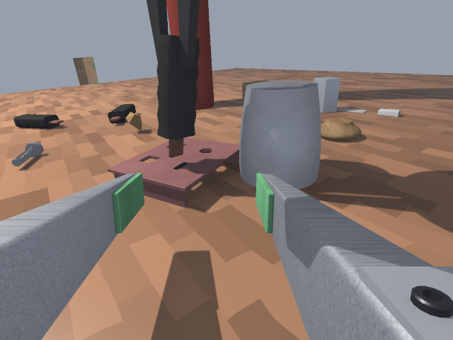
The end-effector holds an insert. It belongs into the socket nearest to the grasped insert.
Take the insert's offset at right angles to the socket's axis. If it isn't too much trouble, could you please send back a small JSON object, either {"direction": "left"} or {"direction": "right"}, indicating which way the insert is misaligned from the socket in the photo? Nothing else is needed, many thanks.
{"direction": "left"}

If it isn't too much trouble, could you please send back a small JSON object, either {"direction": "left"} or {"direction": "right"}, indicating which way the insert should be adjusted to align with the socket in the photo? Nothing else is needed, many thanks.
{"direction": "right"}

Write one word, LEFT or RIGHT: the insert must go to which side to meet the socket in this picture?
RIGHT

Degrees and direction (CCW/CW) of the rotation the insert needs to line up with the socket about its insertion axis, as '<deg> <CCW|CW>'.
11 CCW

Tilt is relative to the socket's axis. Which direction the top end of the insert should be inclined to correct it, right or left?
It should be inclined to the left.

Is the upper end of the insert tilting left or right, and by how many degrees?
Right, 9 degrees

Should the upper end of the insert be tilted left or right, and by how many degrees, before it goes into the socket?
Left, 9 degrees
